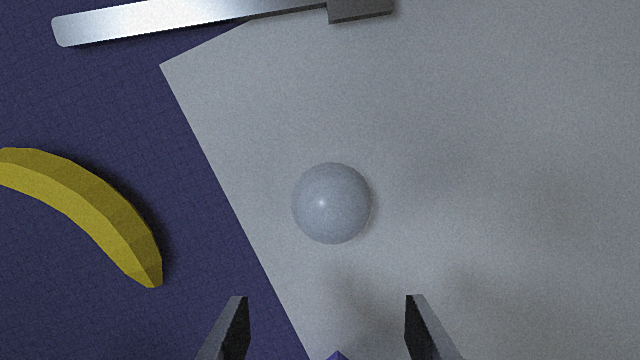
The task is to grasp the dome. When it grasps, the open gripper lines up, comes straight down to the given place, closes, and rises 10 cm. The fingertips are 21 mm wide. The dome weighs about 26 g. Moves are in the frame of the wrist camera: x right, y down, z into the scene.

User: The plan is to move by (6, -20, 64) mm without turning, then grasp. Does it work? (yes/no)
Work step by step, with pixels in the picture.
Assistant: Open fingertips: (280, 243) and (387, 242)
Their height above the table: 17 mm
Way in: clear.
The fingers overlap it by 8 mm from their tips.
They meet a corner or a slope.
That's too steep for friction to hold.
Answer: no
